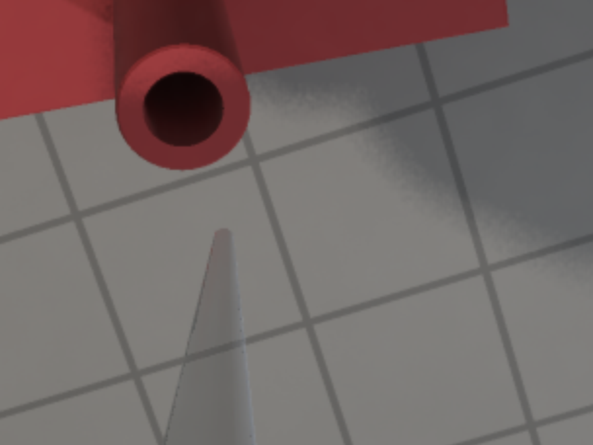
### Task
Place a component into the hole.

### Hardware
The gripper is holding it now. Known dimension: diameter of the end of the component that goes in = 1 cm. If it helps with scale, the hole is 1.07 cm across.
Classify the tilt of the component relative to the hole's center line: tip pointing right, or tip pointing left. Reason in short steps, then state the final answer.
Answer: Tip at (223, 236)
20 mm back along its center line: (215, 363)
If it were straight, that would be at (241, 336)
The difference has a component of 30.2 px left
At about 11.0 px/mm, that's 30.2 / 11.0 = 2.7 mm
Its back end leans asin(2.7 / 20) = 8° that way, so its tip points right
Final answer: Right
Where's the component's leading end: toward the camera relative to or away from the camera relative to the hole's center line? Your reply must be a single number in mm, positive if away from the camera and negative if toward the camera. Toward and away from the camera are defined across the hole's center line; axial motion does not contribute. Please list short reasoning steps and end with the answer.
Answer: Tip at (223, 236), hole at (183, 109)
Gap along the axis ≈ 40.3 mm
Pushed straight in, it lands at (199, 96)
Its miss has a component of 10.6 px toward the camera
Scale that way ≈ 7.09 px/mm
Offset = 10.6 / 7.09 = 1.5 mm
Final answer: -1.5
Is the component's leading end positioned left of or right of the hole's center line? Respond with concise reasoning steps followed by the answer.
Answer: Tip at (223, 236), hole at (183, 109)
Gap along the axis ≈ 40.3 mm
Pushed straight in, it lands at (199, 96)
Its miss has a component of 17.8 px right
Scale that way ≈ 7.64 px/mm
Offset = 17.8 / 7.64 = 2.3 mm
Final answer: Right
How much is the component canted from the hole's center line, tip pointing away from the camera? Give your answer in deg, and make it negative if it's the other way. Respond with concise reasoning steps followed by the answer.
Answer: Tip at (223, 236)
20 mm back along its center line: (215, 363)
If it were straight, that would be at (241, 336)
The difference has a component of 24.3 px away from the camera
At about 9.55 px/mm, that's 24.3 / 9.55 = 2.5 mm
Its back end leans asin(2.5 / 20) = 7° that way, so its tip points toward the camera
Final answer: -7
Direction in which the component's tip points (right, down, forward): [0.12, -0.48, 0.87]
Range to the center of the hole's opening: 18.5 cm
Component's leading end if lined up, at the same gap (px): (203, 252)
